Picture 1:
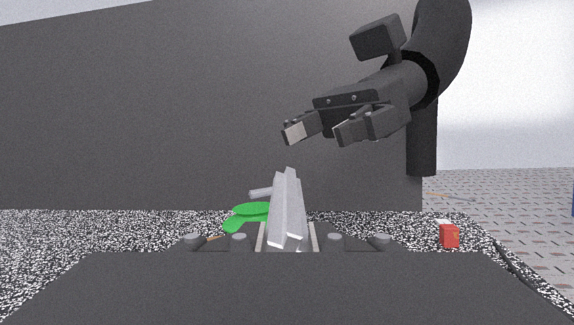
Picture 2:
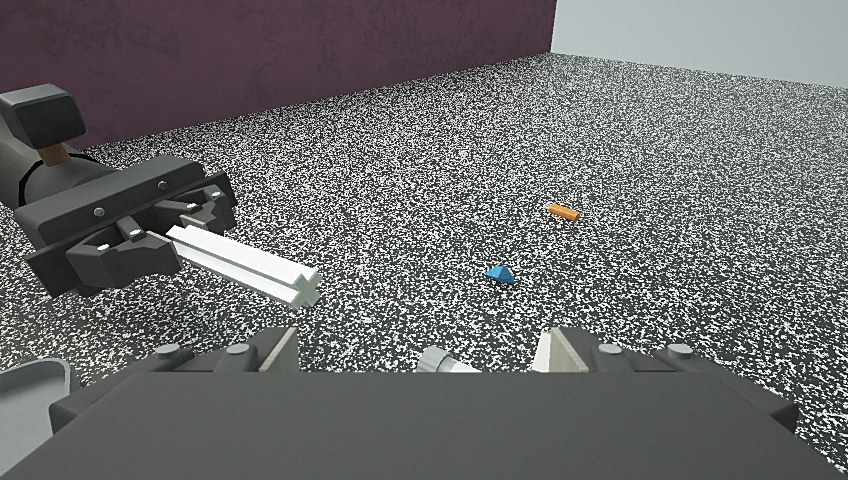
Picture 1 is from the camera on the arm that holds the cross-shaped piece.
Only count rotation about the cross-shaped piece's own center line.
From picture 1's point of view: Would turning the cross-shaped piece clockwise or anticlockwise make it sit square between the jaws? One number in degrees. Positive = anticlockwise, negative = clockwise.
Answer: 19
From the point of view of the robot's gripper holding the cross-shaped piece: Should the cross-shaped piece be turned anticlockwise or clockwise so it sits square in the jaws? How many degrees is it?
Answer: Anticlockwise, 19°
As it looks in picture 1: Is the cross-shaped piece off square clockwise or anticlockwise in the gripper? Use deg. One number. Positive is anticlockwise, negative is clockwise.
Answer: -19
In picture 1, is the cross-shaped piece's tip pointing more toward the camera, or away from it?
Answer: Away
